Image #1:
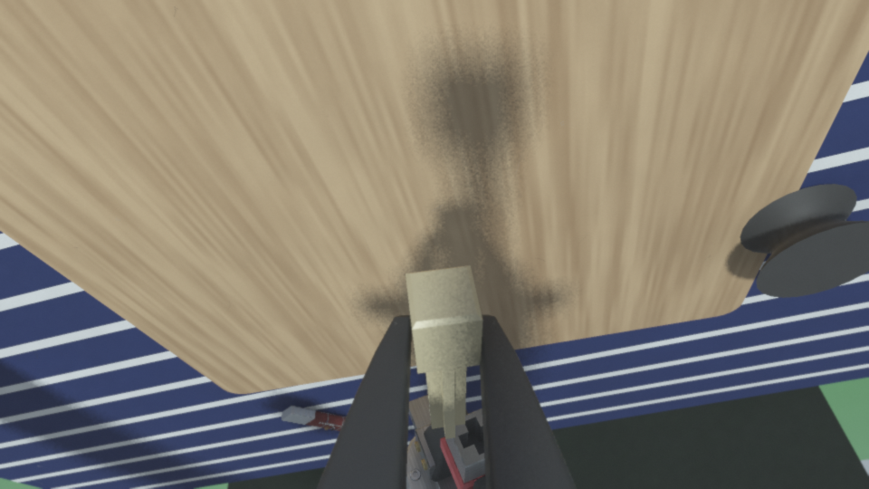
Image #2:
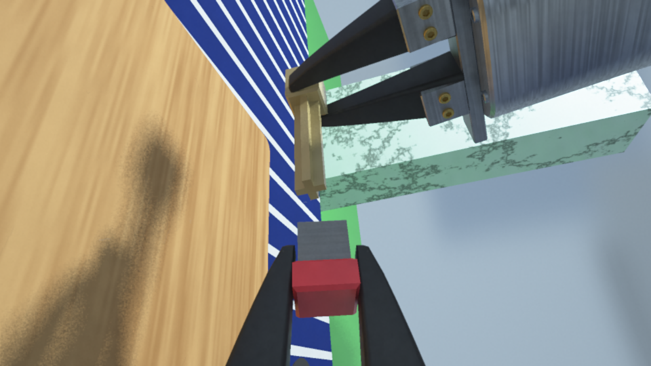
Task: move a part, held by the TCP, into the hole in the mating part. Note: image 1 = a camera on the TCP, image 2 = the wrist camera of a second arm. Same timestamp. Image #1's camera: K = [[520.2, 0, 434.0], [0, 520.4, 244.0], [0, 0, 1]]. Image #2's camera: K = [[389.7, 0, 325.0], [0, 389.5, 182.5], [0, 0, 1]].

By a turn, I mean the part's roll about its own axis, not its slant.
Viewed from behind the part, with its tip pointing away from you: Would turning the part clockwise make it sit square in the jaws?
yes

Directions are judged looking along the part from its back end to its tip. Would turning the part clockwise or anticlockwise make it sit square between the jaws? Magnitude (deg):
clockwise, 8°

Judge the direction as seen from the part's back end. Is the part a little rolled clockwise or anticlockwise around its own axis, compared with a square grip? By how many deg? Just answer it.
anticlockwise, 8°

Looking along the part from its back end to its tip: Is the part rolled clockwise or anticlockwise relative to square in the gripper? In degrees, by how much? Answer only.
anticlockwise, 8°

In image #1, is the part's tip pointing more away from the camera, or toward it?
away

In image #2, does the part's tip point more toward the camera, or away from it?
toward
